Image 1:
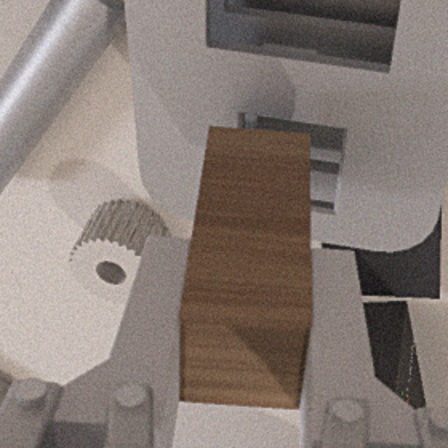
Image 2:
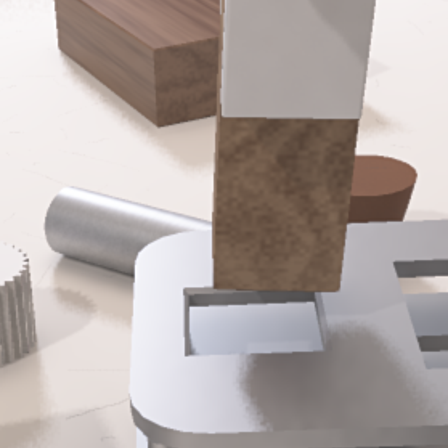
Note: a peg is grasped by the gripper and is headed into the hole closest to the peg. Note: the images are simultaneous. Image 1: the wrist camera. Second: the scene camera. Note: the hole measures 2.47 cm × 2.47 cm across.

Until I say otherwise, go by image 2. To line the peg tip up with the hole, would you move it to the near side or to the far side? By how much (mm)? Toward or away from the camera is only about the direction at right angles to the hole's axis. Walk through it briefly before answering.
Image 2: leading end at (273, 257), hole at (254, 317)
Image 1: leading end at (256, 169), hole at (289, 165)
Let g be the gap along the axis, d the offset away from image 2's camera, and s the offset to the right in image 2
s ≈ 3.7 mm
In image 2 it looks 11.3 mm out along the axis: 0.87 g + 0.49 d = 11.3
In image 1 it looks -7.1 mm across the axis (right is positive): -0.99 d - 0.14 s = -7.1
Solving: g = 9.2 mm, d = 6.6 mm
Final answer: 6.6 mm to the near side
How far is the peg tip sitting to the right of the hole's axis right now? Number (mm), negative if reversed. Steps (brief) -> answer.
Leading end at (273, 257), hole at (254, 317)
Gap along the axis ≈ 9.2 mm
Pushed straight in, it lands at (273, 300)
Its miss has a component of 19.5 px right
Scale that way ≈ 5.26 px/mm
Offset = 19.5 / 5.26 = 3.7 mm
Final answer: 3.7
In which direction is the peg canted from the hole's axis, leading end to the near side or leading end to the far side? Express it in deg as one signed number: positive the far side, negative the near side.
10
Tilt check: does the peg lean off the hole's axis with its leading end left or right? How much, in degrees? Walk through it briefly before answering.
Leading end at (273, 257)
30 mm back along its center line: (283, 120)
If it were straight, that would be at (271, 108)
The difference has a component of 11.6 px right
At about 5.66 px/mm, that's 11.6 / 5.66 = 2.0 mm
Its back end leans asin(2.0 / 30) = 4° that way, so its leading end points left
Final answer: 4 degrees left
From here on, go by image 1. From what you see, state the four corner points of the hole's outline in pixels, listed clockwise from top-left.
(241, 115), (343, 130), (333, 211), (240, 196)
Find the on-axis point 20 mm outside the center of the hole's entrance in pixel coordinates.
(273, 215)
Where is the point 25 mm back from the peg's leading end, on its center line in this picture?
(252, 233)
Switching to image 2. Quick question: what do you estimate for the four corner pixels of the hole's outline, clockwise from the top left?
(188, 290), (314, 284), (326, 347), (190, 353)
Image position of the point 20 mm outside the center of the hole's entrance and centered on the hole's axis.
(252, 221)
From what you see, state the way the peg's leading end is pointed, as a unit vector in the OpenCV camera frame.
[0.01, 0.78, 0.62]
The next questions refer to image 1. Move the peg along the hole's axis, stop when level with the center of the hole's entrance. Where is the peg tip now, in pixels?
(264, 147)
